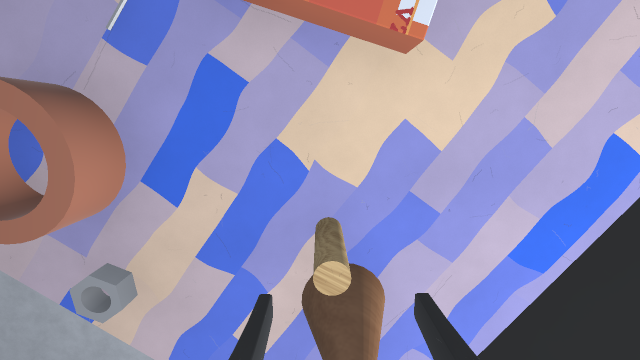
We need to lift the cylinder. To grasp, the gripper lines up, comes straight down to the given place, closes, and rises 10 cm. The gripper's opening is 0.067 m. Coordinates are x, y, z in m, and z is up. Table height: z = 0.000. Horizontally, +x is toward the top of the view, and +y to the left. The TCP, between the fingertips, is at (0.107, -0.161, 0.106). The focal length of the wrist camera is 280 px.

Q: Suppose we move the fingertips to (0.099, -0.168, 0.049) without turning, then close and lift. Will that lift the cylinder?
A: Yes
